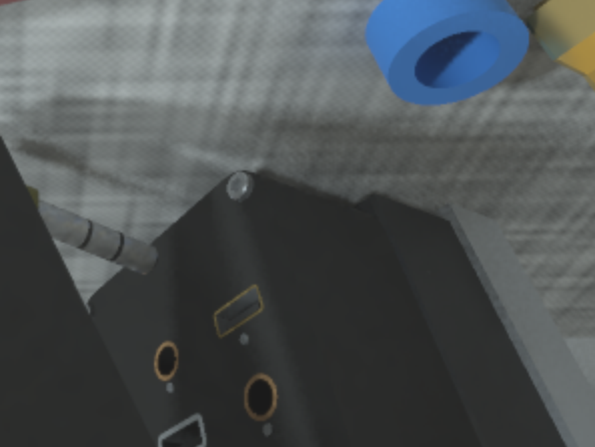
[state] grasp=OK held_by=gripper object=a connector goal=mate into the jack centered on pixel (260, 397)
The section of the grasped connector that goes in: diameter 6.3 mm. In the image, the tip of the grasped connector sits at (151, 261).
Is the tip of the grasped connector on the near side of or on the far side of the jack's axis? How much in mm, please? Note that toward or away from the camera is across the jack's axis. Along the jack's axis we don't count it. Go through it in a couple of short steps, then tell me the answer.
Tip at (151, 261), jack at (260, 397)
Gap along the axis ≈ 14.2 mm
Pushed straight in, it lands at (206, 278)
Its miss has a component of 76.5 px to the far side
Scale that way ≈ 3.48 px/mm
Offset = 76.5 / 3.48 = 22.0 mm
Answer: Far side, 22.0 mm
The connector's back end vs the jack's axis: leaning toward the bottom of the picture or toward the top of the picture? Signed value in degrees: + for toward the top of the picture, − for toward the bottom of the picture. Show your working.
Tip at (151, 261)
20 mm back along its center line: (69, 228)
If it were straight, that would be at (68, 236)
The difference has a component of 8.2 px toward the top of the picture
At about 4.96 px/mm, that's 8.2 / 4.96 = 1.7 mm
Its back end leans asin(1.7 / 20) = 5° that way, so its tip points toward the bottom of the picture
Answer: 5
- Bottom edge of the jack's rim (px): (256, 415)
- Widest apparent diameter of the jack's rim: 37 px
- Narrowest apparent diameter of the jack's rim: 26 px
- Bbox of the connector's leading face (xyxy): [144, 251, 157, 271]
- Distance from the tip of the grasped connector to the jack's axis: 29.4 mm
